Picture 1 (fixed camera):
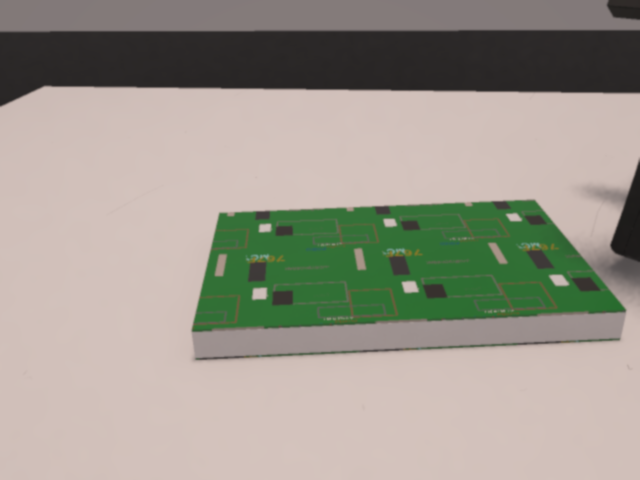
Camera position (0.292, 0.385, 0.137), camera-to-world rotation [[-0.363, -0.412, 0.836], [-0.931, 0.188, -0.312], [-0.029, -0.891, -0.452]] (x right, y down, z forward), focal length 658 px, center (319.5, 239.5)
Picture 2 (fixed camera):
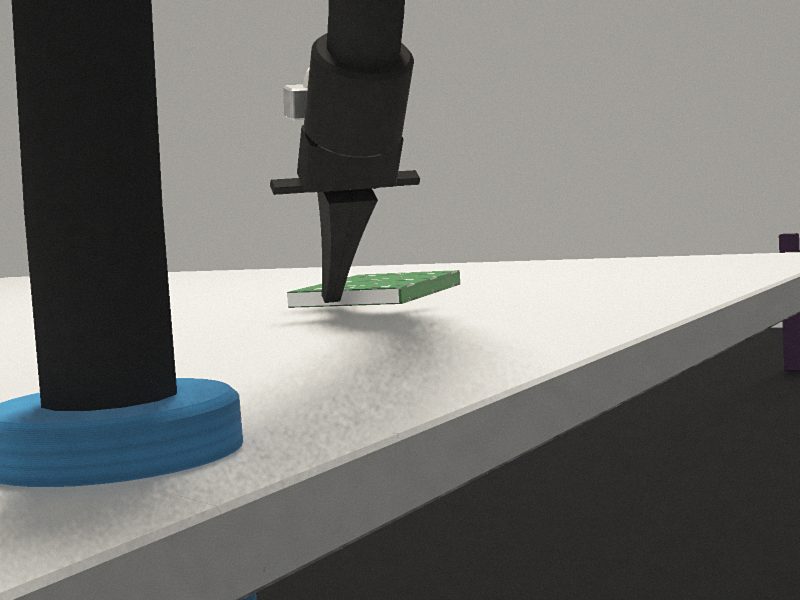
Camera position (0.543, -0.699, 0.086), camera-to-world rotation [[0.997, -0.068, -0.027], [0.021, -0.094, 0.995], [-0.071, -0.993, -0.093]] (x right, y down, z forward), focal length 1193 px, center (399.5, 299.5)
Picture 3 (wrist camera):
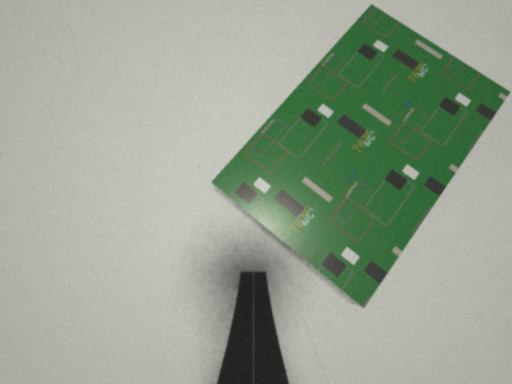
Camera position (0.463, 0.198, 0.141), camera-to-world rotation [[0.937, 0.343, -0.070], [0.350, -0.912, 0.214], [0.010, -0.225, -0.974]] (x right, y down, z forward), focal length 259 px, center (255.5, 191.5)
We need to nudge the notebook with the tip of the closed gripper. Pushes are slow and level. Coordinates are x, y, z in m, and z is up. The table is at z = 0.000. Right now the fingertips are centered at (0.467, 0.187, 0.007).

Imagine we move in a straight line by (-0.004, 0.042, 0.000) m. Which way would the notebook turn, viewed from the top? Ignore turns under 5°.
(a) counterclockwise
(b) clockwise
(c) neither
b
